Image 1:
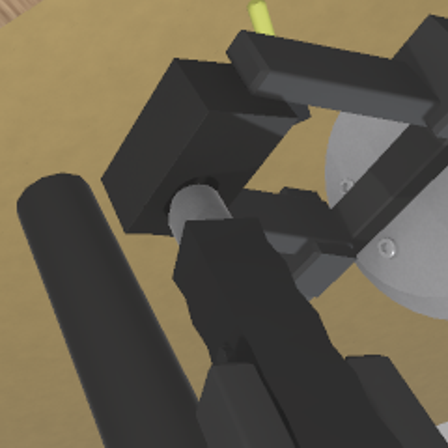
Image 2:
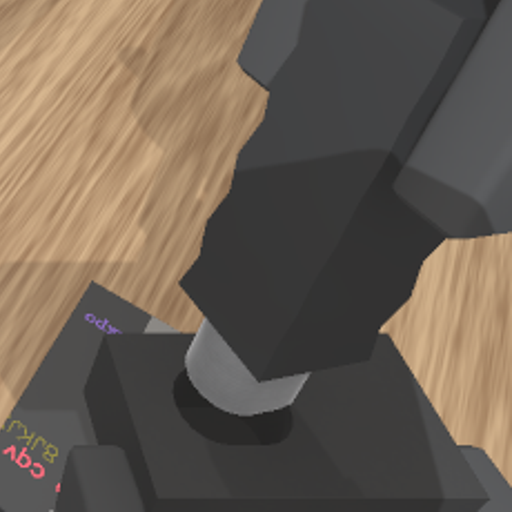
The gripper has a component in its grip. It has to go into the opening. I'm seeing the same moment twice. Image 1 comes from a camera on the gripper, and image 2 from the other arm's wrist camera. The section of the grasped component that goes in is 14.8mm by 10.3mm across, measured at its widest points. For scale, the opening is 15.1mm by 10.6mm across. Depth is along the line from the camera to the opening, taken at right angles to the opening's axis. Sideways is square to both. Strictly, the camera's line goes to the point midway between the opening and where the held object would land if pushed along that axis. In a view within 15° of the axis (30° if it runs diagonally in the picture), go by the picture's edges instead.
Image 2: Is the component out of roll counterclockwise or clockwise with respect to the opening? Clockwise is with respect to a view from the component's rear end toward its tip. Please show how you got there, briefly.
Across its tip, its midline runs from (213, 346) to (265, 411)
Matched to the opening, that would run from (221, 346) to (256, 412)
So it's rolled about 15° counterclockwise
=> Counterclockwise
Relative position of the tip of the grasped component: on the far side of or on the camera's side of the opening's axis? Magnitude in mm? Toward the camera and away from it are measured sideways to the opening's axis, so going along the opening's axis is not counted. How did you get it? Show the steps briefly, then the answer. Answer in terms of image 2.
Image 2: tip at (238, 378), opening at (231, 404)
Image 1: tip at (192, 208), opening at (191, 198)
Let g be the gap along the axis, d the offset away from image 2's camera, and s the offset to the right in image 2
s ≈ -0.8 mm
In image 2 it looks 3.3 mm out along the axis: 0.59 g + 0.81 d = 3.3
In image 1 it looks 2.0 mm out along the axis: 0.86 g - 0.5 d - 0.01 s = 2.0
Solving: g = 3.3 mm, d = 1.7 mm
=> Far side, 1.7 mm
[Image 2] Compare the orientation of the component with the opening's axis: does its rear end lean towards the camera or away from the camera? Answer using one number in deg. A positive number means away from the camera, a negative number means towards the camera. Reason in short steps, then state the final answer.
Tip at (238, 378)
50 mm back along its center line: (410, 66)
If it were straight, that would be at (393, 105)
The difference has a component of 48.6 px away from the camera
At about 5.57 px/mm, that's 48.6 / 5.57 = 8.7 mm
Its rear end leans asin(8.7 / 50) = 10° that way, so its tip points towards the camera
=> 10
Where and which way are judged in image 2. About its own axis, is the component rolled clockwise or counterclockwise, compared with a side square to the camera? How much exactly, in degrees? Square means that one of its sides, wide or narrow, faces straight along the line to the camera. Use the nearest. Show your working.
Across its tip, its midline runs from (213, 346) to (265, 411)
Square to the camera, that would run from (201, 354) to (276, 403)
So it's rolled about 31° clockwise
=> Clockwise, 31°
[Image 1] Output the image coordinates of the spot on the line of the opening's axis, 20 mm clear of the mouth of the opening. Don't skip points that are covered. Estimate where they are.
(236, 279)
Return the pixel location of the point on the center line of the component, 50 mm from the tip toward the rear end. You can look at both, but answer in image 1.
(317, 444)
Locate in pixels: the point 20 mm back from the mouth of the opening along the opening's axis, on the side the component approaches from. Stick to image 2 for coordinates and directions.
(282, 317)
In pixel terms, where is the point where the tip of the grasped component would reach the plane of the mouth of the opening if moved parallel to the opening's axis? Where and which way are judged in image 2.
(231, 391)
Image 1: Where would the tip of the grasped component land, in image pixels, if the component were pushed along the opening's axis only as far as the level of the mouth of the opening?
(185, 196)
